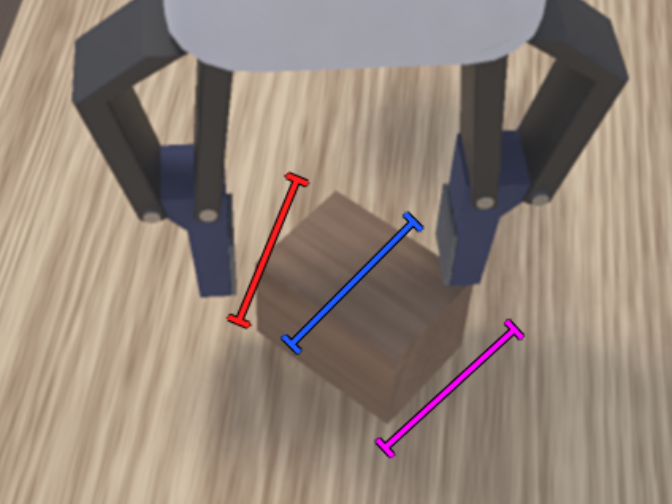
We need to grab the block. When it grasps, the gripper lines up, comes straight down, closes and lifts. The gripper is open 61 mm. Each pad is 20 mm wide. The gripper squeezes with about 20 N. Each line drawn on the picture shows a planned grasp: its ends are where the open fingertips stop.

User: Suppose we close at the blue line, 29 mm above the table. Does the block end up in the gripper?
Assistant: Yes.
